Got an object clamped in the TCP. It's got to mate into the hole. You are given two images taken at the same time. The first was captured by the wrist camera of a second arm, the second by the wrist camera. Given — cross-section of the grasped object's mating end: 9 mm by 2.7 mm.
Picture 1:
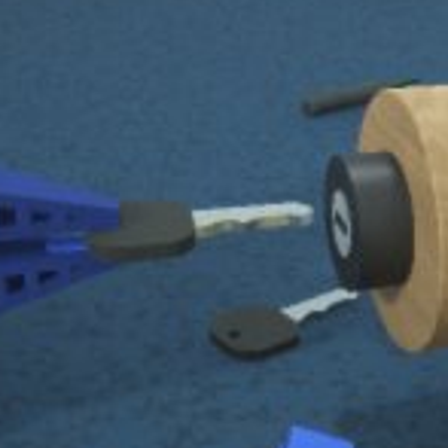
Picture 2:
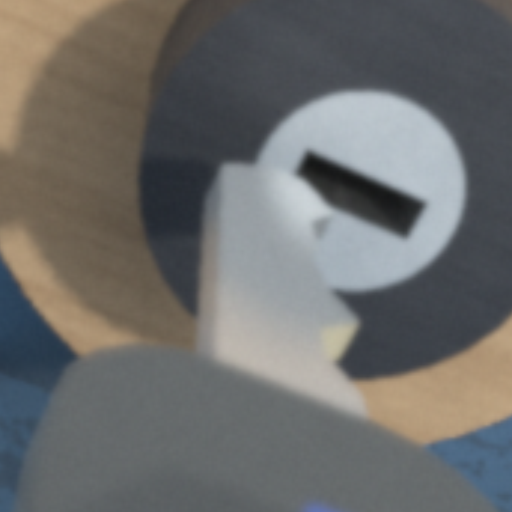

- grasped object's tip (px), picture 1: (311, 214)
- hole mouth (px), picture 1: (341, 223)
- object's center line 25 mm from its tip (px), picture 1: (202, 223)
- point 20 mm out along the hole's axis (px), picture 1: (253, 232)
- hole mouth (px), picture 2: (357, 195)
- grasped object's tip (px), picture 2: (277, 190)
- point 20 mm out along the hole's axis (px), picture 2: (377, 341)
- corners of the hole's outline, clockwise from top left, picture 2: (306, 148), (428, 202), (406, 240), (286, 188)
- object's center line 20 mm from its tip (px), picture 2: (282, 347)
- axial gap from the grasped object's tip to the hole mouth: 0.54 cm
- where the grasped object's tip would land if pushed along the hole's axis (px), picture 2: (276, 156)
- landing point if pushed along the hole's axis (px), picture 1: (333, 212)

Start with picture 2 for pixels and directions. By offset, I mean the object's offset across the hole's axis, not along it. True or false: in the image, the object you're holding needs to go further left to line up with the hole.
False

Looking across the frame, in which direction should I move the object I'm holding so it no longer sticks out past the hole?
To the right.

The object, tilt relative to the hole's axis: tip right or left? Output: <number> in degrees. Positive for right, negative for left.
0

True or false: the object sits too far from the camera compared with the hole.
False

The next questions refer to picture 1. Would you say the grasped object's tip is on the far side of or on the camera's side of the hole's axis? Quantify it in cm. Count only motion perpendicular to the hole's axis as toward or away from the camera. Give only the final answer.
0.58 cm to the far side

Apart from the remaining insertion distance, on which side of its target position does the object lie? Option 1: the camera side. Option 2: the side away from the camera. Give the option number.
2
